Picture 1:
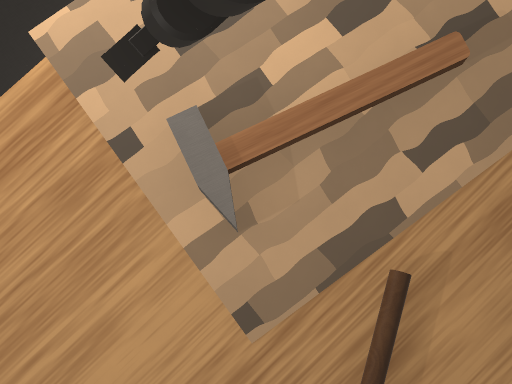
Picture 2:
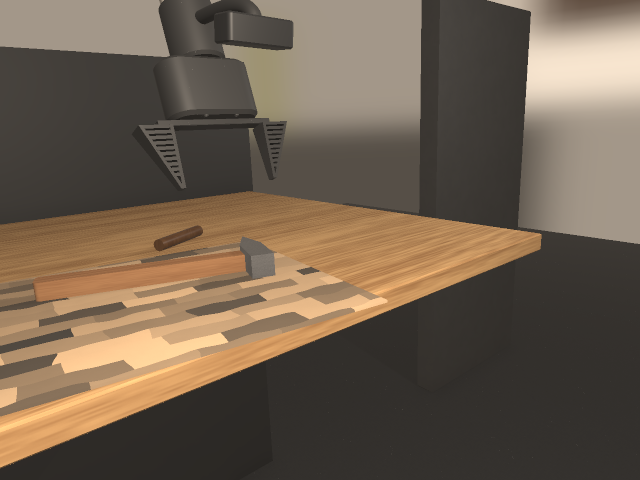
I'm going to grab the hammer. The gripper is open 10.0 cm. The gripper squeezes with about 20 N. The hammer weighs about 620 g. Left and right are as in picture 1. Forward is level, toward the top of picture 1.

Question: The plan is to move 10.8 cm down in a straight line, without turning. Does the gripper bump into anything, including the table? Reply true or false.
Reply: false
